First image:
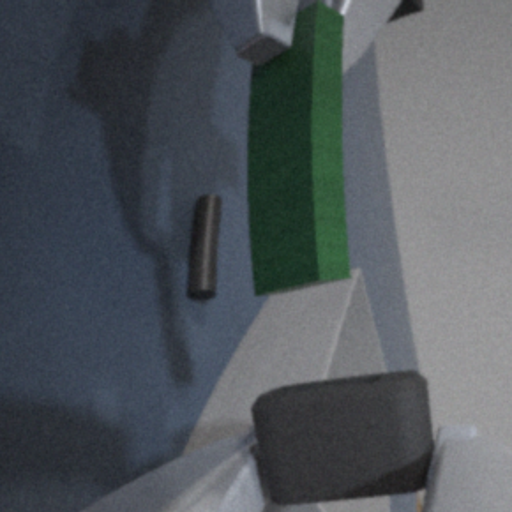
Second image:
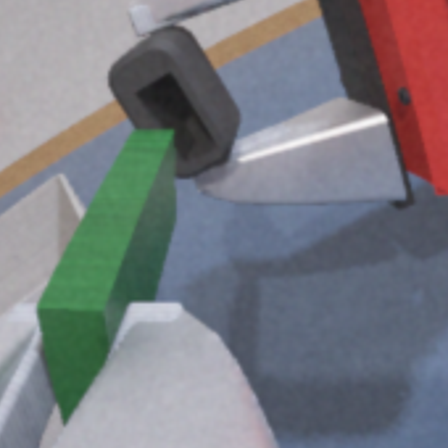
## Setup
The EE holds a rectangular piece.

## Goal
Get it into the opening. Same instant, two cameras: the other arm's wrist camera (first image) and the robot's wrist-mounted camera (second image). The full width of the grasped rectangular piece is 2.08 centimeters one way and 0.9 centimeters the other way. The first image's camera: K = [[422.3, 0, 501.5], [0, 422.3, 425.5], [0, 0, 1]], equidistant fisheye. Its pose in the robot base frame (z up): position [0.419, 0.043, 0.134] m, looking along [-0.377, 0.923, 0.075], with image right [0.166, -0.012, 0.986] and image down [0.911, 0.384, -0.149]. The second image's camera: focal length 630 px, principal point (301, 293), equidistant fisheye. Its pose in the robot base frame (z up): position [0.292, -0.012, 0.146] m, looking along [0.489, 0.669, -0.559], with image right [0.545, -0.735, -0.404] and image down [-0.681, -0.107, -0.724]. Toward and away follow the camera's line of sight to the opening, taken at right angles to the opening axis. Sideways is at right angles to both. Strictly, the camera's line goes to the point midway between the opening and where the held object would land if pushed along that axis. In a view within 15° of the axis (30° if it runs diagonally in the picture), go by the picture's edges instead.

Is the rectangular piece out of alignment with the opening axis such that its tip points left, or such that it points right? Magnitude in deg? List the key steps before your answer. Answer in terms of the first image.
Tip at (300, 287)
50 mm back along its center line: (294, 76)
If it were straight, that would be at (300, 80)
The difference has a component of 7.1 px left
At about 4.4 px/mm, that's 7.1 / 4.4 = 1.6 mm
Its back end leans asin(1.6 / 50) = 2° that way, so its tip points right
So: 2 degrees right
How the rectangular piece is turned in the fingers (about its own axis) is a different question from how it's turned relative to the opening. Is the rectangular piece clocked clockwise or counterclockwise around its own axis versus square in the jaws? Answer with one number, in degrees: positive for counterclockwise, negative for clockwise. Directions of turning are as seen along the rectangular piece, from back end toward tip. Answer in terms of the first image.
-5
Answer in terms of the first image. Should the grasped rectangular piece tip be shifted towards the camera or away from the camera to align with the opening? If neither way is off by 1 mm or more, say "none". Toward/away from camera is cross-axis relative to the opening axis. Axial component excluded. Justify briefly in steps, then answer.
The first image: tip at (300, 287), opening at (326, 384)
The second image: tip at (155, 175), opening at (176, 120)
Let g be the gap along the axis, d the offset away from the first image's camera, and s the offset to the right in the first image
s ≈ -3.2 mm
In the first image it looks 20.8 mm out along the axis: 0.99 g + 0.11 d = 20.8
In the second image it looks 12.8 mm out along the axis: 0.37 g + 0.9 d - 0.21 s = 12.8
Solving: g = 20.4 mm, d = 5.1 mm
So: towards
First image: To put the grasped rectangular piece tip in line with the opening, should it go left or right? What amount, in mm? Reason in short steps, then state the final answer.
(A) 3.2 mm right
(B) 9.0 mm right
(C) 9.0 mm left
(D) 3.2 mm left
Tip at (300, 287), opening at (326, 384)
Gap along the axis ≈ 20.3 mm
Pushed straight in, it lands at (310, 384)
Its miss has a component of 15.5 px left
Scale that way ≈ 4.78 px/mm
Offset = 15.5 / 4.78 = 3.2 mm
So: A
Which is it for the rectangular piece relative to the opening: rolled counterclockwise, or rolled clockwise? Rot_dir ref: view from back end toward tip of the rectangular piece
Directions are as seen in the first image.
clockwise
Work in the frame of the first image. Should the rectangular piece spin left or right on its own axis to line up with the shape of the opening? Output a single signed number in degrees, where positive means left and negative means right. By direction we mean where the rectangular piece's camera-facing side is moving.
-31
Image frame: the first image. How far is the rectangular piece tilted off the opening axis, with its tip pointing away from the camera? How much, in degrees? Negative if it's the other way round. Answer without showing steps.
+3
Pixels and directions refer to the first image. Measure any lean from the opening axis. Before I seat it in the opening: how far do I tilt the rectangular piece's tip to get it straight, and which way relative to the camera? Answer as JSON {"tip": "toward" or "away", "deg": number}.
{"tip": "toward", "deg": 3}
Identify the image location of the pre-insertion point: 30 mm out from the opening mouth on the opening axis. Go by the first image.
(313, 235)
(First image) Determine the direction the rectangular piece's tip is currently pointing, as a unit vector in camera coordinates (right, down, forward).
[0.08, 0.95, 0.31]
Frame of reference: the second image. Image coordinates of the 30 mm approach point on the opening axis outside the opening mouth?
(148, 168)
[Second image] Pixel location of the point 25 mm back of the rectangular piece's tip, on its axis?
(133, 229)
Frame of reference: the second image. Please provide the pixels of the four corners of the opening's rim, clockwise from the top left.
(134, 92), (170, 71), (219, 147), (183, 167)
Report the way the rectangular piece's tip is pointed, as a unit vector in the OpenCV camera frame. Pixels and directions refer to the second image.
[-0.04, -0.56, 0.83]
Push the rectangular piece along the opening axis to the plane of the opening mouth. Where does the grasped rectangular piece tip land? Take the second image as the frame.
(173, 142)
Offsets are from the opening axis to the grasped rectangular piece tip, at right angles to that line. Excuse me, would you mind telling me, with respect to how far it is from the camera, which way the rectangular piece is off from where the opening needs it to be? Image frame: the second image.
Too far from the camera
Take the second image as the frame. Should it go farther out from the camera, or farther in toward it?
Farther in toward the camera, 5.7 mm.
